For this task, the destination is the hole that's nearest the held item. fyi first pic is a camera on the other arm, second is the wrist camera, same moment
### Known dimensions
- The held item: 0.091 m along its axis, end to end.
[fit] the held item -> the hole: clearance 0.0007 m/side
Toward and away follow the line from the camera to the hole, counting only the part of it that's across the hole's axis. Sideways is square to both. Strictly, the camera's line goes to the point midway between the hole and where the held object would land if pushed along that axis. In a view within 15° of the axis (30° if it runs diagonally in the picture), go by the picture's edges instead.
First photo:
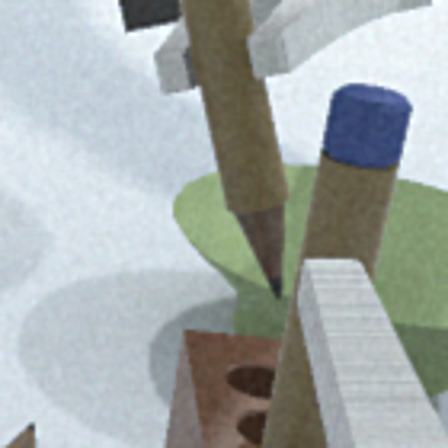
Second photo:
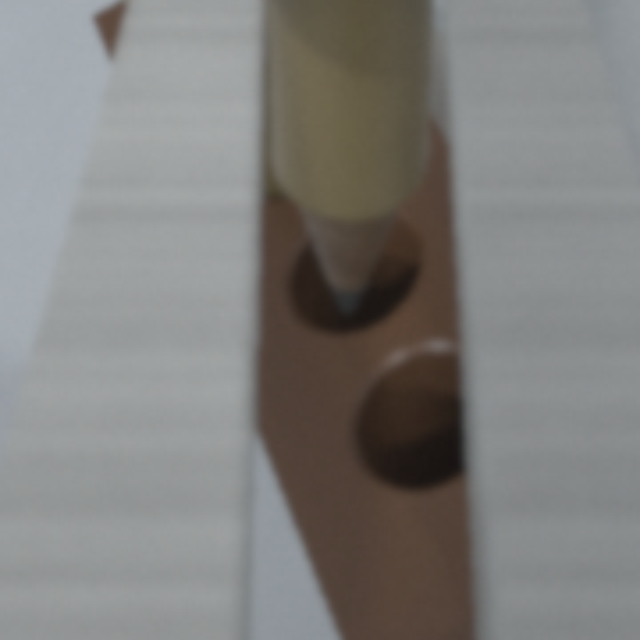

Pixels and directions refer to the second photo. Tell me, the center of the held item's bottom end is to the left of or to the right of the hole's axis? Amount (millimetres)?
Left, 0.3 mm
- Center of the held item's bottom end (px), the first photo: (279, 298)
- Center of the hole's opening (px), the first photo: (260, 380)
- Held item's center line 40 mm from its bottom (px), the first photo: (229, 72)
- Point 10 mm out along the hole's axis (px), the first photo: (270, 330)
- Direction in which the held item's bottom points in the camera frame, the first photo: [0.25, 0.93, 0.26]
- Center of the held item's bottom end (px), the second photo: (347, 307)
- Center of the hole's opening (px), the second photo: (424, 415)
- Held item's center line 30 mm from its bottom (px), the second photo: (351, 34)
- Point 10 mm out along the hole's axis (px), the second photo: (381, 349)
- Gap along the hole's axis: 16.3 mm
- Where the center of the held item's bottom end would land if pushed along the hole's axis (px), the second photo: (420, 416)
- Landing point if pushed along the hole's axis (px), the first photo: (262, 381)
